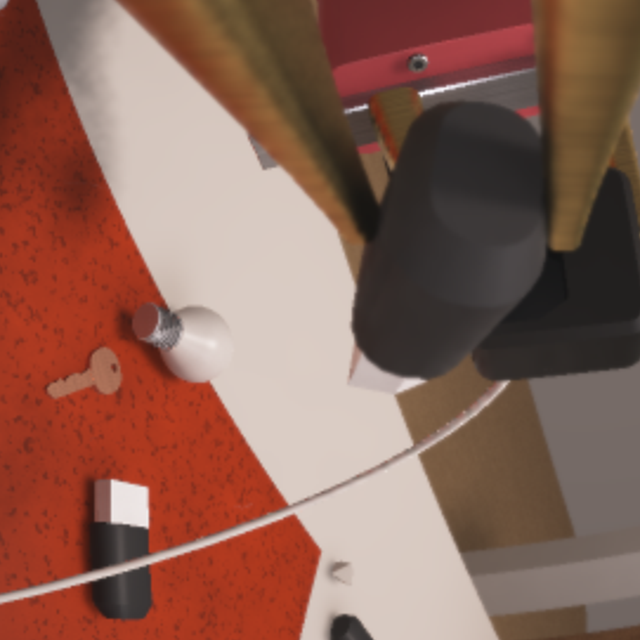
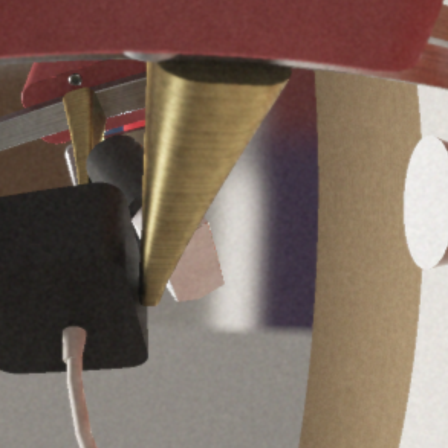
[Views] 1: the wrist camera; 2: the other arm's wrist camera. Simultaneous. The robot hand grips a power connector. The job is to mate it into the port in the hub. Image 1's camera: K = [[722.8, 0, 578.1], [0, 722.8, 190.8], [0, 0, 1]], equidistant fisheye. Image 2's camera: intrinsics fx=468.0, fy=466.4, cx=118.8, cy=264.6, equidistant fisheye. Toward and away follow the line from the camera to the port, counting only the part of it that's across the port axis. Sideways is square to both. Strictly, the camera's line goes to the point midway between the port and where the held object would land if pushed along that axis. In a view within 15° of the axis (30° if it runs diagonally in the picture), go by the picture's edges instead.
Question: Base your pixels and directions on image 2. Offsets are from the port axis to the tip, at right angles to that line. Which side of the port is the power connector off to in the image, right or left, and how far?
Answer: Right, 24.7 mm

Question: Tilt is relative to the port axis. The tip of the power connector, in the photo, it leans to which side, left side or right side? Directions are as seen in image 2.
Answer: right

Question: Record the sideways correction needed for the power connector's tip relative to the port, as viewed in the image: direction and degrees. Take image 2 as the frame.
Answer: Left, 22°

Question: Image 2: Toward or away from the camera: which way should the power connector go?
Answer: Toward the camera

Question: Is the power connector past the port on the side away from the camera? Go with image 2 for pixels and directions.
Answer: Yes

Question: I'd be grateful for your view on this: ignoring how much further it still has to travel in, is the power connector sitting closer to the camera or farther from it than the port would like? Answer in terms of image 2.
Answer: farther

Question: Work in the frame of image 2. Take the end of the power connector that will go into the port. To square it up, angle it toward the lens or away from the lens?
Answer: Away from the lens
